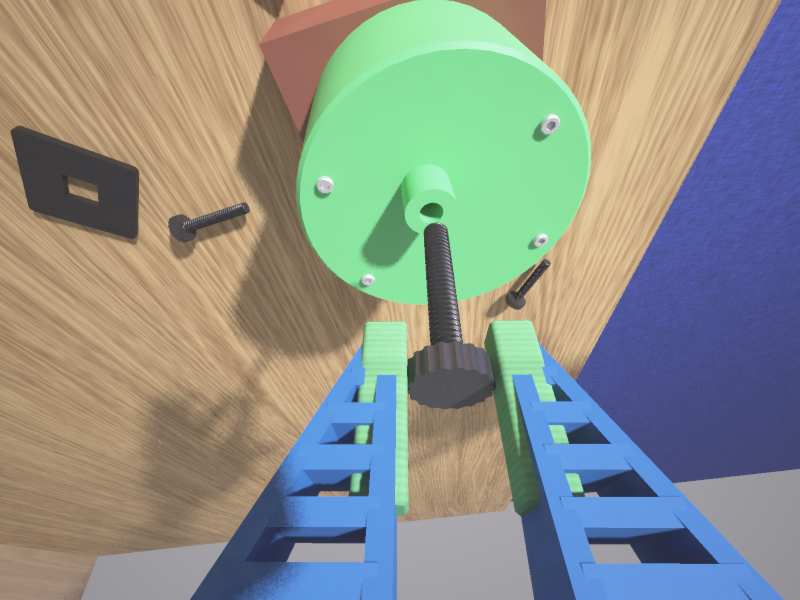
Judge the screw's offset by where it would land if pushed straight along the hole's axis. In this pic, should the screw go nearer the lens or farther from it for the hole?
Farther
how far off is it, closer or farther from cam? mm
closer, 1.2 mm
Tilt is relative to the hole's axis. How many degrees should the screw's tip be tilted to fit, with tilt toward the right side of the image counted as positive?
-5°
